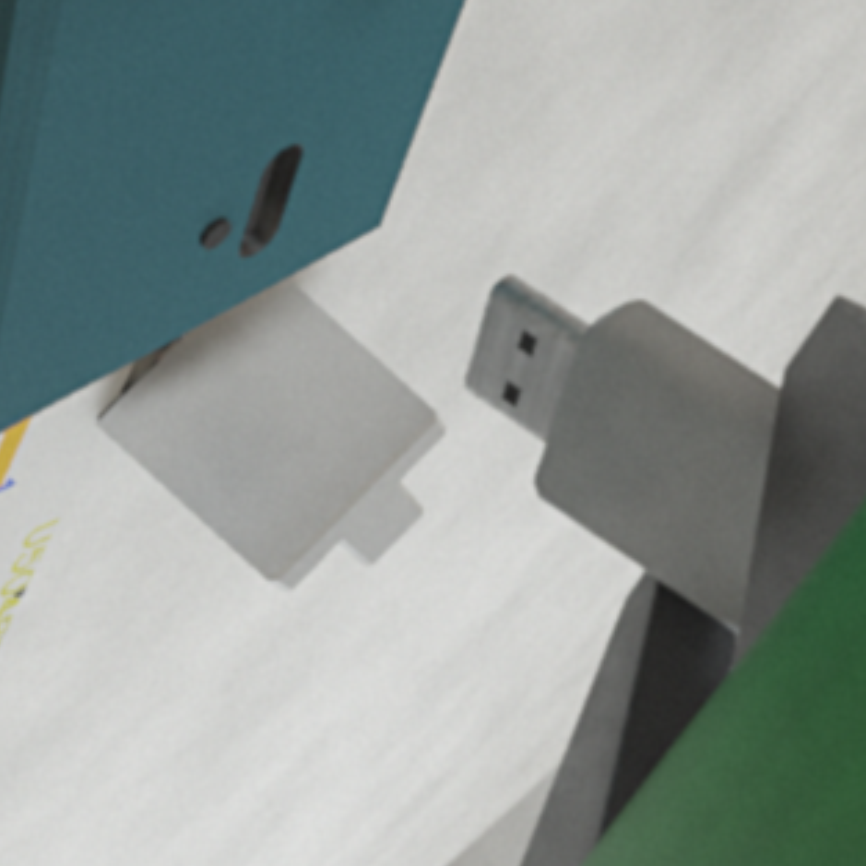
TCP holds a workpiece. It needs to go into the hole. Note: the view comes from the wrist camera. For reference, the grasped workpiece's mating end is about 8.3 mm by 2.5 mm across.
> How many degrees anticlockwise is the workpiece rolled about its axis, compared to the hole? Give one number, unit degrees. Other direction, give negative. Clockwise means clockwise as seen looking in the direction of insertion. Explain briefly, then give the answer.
Across its leading end, its midline runs from [469, 387] to [503, 273]
Matched to the hole, that would run from [475, 383] to [497, 276]
So it's rolled about 8° clockwise
Answer: -8
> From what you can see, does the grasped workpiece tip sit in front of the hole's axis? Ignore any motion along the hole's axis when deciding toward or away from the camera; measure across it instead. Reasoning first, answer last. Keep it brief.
Leading end at [486, 331], hole at [270, 202]
Gap along the axis ≈ 13.4 mm
Pushed straight in, it lands at [316, 178]
Its miss has a component of 16.5 px away from the viewer
Scale that way ≈ 7.26 px/mm
Offset = 16.5 / 7.26 = 2.3 mm
Answer: No
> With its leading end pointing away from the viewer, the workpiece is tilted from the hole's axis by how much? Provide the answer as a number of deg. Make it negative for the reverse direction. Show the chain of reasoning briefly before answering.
If it were straight, the workpiece would be seen about 73° from end-on
It's seen about 67° from end-on
Its rear end leans 73 - 67 = 6° toward the viewer, so its leading end points away from the viewer
Answer: 6
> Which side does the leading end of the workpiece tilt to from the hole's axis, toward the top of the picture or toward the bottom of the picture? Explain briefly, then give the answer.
Leading end at [486, 331]
10 mm back along its center line: [625, 423]
If it were straight, that would be at [614, 446]
The difference has a component of 24.1 px toward the top of the picture
At about 17.48 px/mm, that's 24.1 / 17.48 = 1.4 mm
Its rear end leans asin(1.4 / 10) = 8° that way, so its leading end points toward the bottom of the picture
Answer: Down
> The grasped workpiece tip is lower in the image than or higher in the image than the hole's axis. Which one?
Higher
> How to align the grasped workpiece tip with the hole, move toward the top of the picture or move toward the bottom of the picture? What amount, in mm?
2.8 mm down
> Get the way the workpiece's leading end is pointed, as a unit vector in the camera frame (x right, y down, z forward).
[-0.83, -0.55, 0.15]
